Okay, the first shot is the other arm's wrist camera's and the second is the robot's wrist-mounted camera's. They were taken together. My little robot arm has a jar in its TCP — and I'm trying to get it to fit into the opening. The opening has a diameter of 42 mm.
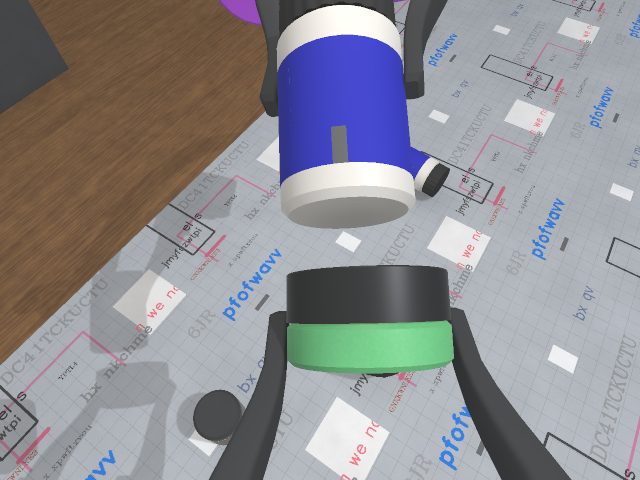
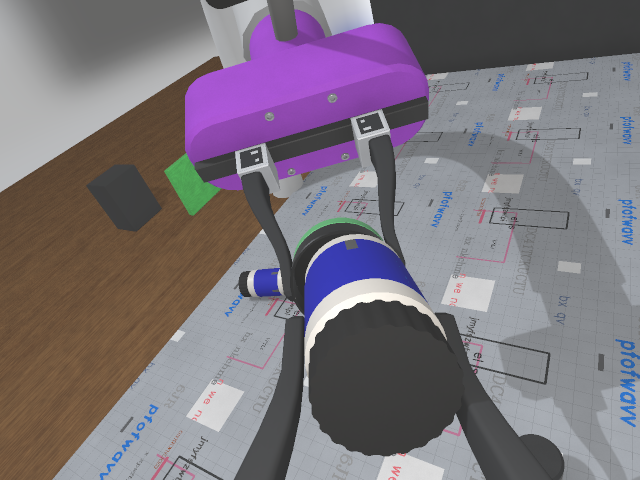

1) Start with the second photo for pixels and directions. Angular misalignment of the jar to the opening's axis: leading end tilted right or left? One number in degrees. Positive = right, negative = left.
-1
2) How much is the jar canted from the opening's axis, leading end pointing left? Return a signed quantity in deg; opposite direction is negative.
1
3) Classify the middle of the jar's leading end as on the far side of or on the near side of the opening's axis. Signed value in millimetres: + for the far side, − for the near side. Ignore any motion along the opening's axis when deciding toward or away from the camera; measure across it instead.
-6.9
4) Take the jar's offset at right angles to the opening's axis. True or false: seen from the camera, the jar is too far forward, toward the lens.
True
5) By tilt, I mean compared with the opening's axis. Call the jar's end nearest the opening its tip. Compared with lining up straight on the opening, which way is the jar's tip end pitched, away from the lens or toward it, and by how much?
Toward the lens, 2°
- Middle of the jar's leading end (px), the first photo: (348, 214)
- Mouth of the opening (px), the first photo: (365, 273)
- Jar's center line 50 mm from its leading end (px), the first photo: (338, 52)
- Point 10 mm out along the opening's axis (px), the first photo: (363, 238)
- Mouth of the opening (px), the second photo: (344, 283)
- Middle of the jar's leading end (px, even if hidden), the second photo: (354, 279)
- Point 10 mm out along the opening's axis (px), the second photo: (345, 292)
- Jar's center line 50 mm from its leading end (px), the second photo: (376, 357)
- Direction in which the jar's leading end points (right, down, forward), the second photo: [-0.03, -0.30, 0.95]
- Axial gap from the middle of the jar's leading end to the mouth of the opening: 15.5 mm
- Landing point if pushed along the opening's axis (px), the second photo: (351, 265)
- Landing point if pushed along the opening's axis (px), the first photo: (349, 271)
